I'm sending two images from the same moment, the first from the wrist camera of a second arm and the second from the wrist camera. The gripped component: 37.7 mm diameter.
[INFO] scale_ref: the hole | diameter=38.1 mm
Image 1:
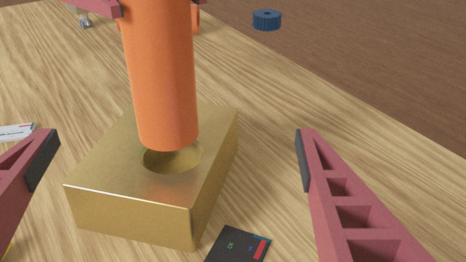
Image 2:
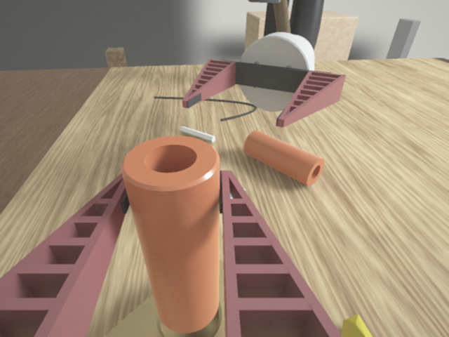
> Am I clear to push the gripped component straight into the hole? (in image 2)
Yes. It's lined up and straight, so slide it straight in.
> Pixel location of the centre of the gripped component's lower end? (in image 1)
(169, 133)
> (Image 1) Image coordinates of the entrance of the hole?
(171, 153)
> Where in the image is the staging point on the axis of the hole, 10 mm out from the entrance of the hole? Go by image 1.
(170, 141)
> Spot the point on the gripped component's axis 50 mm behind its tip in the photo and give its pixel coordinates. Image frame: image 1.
(160, 61)
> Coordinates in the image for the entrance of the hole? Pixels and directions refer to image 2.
(189, 313)
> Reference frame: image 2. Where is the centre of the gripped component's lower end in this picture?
(187, 300)
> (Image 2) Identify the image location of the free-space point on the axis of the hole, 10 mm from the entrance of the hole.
(188, 305)
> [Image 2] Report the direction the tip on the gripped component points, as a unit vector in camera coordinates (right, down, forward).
[0.00, 0.81, 0.59]
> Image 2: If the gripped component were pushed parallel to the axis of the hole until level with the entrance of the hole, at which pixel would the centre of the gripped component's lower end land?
(189, 313)
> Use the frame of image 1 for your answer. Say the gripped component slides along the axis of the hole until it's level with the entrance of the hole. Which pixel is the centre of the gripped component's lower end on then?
(171, 153)
